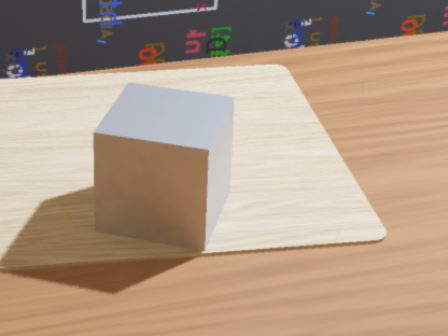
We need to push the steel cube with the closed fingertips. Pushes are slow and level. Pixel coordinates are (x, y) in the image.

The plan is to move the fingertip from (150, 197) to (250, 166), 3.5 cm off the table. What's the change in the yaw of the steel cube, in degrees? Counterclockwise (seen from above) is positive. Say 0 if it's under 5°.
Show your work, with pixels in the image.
In the image, it goes mostly right.
The center of mass is at (165, 163). Projected to the push's height, it's at (165, 152).
The push's line passes below the center of mass.
Pushing right, below the center of mass, turns it counterclockwise.
Answer: 36
